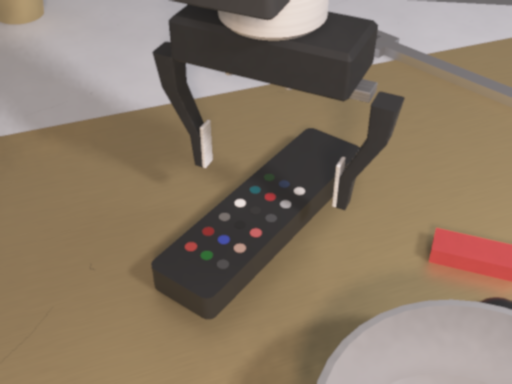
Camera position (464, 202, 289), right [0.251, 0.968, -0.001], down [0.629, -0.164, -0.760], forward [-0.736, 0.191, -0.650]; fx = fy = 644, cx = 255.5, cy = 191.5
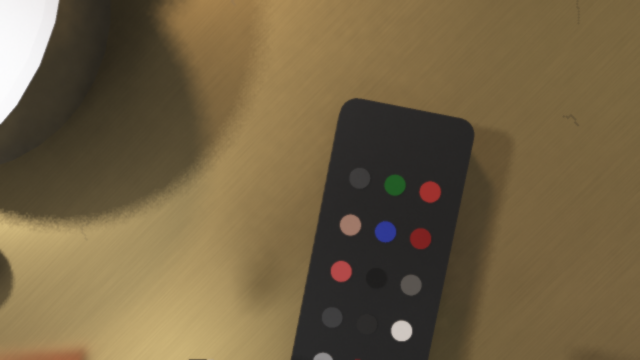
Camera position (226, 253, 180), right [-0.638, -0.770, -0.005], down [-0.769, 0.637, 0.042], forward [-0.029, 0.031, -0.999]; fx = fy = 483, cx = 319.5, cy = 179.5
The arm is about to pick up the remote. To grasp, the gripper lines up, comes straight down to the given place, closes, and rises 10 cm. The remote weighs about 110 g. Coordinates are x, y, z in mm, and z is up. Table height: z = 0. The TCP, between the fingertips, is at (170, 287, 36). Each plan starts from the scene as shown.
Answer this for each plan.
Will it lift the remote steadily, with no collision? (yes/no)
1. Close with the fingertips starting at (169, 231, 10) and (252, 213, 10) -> no
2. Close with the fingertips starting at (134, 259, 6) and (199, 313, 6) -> yes
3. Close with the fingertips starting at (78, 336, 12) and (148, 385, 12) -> no
